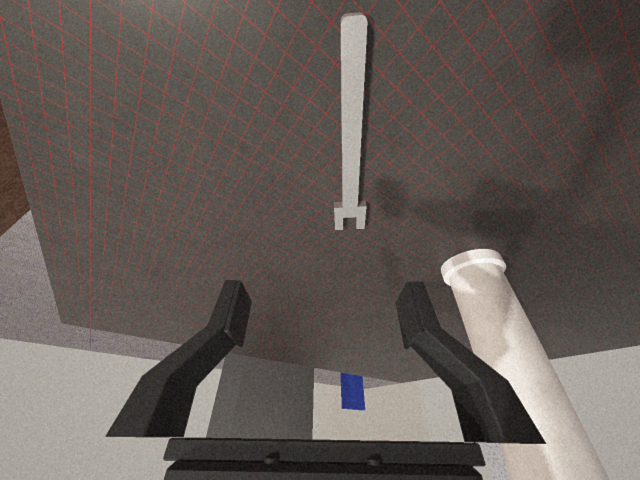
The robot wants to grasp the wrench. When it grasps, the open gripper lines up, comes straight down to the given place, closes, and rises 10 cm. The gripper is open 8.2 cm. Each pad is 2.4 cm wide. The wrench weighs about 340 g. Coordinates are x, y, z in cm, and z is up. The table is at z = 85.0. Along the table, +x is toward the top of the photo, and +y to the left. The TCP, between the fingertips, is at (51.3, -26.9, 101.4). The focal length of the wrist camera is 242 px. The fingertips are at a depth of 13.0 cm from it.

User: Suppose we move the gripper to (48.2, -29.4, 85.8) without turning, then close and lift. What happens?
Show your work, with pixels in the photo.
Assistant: Open fingertips: (309, 169) and (387, 169)
Their height above the table: 0.8 cm
Way in: clear.
The fingers overlap it by 0.3 cm from their tips.
Width at the pads: 1.8 cm
Once gripped, the pads press on it head-on.
Weight: about 340 g
Center of mass: (350, 164), 0.4 cm horizontally from the middle of where it's gripped
The pads can hold that.
Answer: It's held firmly, and lifts cleanly.
